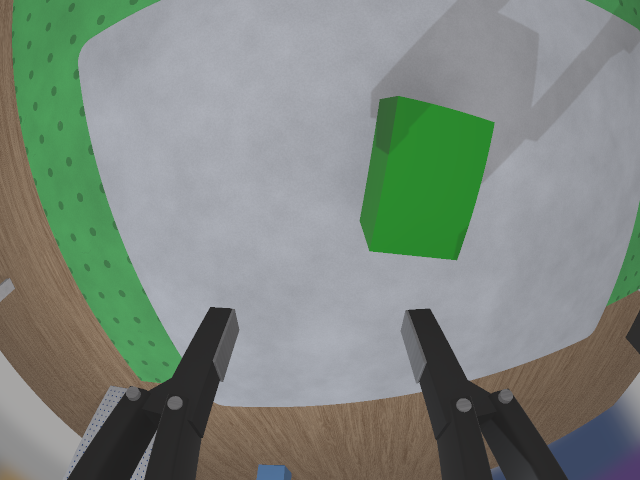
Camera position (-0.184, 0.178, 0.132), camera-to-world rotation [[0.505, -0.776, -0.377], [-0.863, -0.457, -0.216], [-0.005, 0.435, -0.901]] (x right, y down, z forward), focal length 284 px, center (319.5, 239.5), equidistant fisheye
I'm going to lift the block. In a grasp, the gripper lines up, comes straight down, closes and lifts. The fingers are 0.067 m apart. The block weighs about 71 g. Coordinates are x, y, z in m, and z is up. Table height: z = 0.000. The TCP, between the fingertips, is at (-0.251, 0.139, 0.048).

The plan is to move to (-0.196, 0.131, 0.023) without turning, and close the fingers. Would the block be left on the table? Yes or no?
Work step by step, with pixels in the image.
Open fingertips: (322, 197) and (473, 202)
Their height above the table: 0.023 m
Way in: clear.
The fingers overlap it by 0.010 m from their tips.
Width at the pads: 0.041 m
Once gripped, the pads press on it about 5° from head-on.
Weight: about 71 g
Center of mass: (420, 176), 0.009 m horizontally from the middle of where it's gripped
The pads can hold that.
Answer: No

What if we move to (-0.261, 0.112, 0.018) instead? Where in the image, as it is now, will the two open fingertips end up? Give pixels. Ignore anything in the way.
(291, 315) and (415, 313)

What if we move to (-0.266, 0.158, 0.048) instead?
(187, 321) and (343, 328)
